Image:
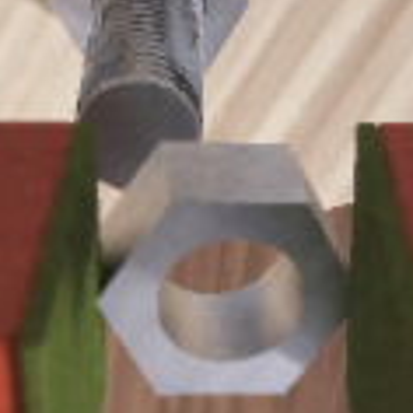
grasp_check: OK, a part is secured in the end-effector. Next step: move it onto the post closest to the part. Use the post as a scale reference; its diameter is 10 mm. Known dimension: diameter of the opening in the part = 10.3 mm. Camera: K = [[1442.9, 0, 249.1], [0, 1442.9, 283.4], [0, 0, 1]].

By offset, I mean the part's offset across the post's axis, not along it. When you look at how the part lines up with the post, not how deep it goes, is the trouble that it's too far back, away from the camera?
Yes

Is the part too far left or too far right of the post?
right

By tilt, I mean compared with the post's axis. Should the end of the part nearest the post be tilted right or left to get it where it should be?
right
